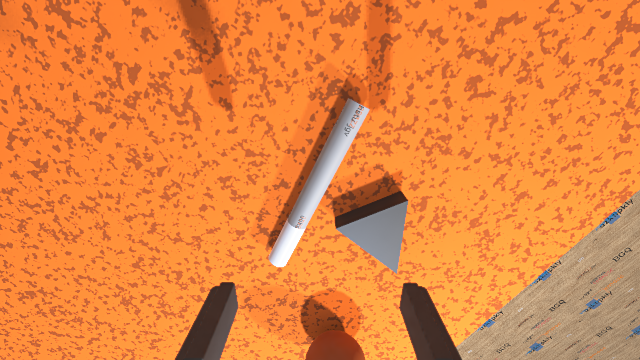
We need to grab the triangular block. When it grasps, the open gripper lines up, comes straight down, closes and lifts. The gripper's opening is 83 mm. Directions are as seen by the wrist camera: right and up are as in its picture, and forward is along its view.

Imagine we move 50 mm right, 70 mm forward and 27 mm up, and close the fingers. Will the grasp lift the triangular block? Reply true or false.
true

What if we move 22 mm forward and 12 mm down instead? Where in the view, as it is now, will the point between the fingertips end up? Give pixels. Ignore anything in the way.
[319, 297]

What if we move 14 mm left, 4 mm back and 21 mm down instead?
[290, 342]

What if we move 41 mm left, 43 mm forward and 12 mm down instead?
[258, 284]

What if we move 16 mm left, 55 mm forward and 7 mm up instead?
[296, 250]
